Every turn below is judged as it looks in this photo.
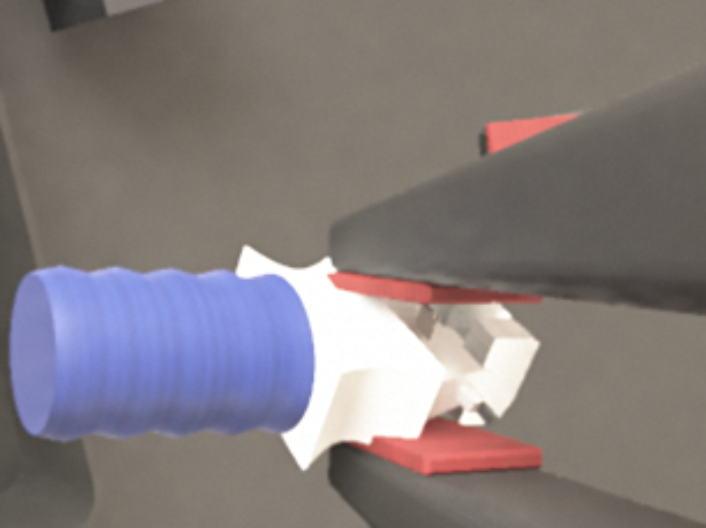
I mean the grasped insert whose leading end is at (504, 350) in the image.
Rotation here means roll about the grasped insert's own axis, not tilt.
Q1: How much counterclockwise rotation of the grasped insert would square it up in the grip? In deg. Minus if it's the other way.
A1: 29.4
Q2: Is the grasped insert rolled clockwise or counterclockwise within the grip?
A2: Clockwise
